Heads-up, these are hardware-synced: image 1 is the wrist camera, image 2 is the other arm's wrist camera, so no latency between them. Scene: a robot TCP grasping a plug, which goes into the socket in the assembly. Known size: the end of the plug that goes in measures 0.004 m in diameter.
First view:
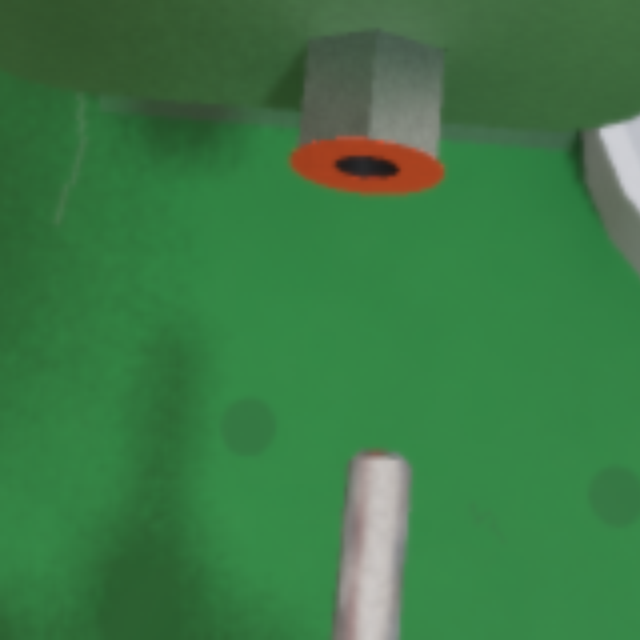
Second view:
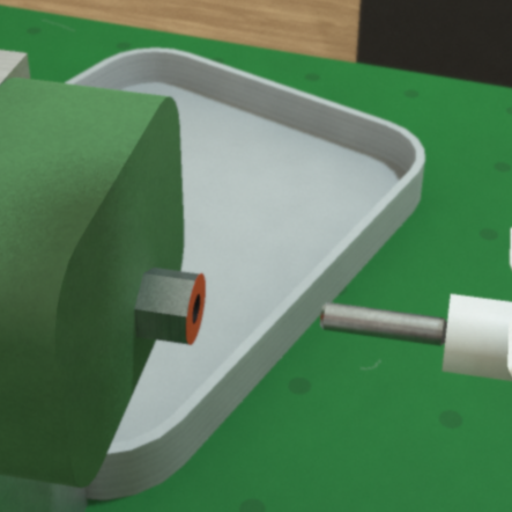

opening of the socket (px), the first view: (367, 166)
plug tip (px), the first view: (380, 455)
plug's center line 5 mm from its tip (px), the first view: (373, 543)
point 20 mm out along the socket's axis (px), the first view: (340, 488)
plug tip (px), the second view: (321, 315)
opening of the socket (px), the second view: (196, 309)
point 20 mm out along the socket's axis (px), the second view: (333, 328)
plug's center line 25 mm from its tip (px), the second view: (496, 339)
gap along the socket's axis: 18 mm
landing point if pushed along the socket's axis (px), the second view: (200, 298)
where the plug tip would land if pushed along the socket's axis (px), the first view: (401, 169)
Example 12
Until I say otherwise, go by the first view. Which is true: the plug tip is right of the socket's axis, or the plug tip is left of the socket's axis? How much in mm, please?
right, 2 mm
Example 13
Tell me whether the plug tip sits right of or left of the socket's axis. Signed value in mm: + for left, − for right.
-2
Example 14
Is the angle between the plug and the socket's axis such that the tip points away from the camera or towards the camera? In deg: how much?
away, 1 degree
